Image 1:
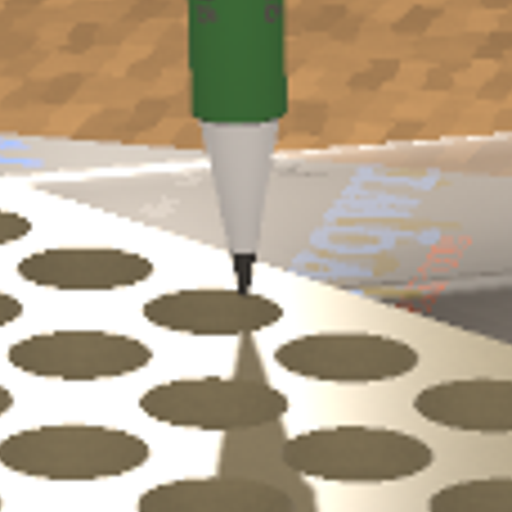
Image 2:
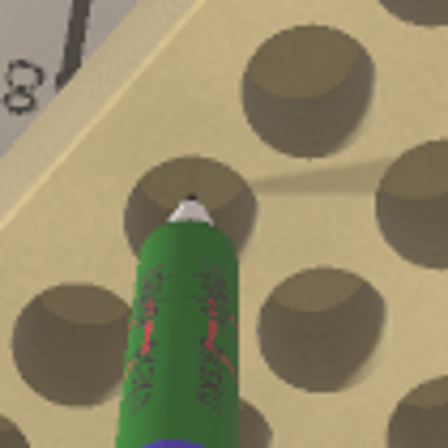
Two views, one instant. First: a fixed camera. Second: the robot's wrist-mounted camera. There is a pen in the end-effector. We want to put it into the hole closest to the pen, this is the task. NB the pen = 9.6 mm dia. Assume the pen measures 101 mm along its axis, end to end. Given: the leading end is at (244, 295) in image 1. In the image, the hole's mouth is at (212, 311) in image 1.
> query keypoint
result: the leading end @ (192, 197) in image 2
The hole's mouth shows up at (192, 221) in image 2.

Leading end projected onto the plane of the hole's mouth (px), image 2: (192, 192)
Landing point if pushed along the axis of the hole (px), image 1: (244, 312)
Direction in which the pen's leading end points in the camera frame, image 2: [0.05, -0.28, 0.96]
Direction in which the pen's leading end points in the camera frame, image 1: [0.01, 0.89, 0.45]
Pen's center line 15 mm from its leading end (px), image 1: (240, 149)
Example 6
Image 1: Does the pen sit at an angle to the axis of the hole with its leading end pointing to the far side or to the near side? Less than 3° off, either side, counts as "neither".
neither
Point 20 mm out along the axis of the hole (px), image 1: (213, 118)
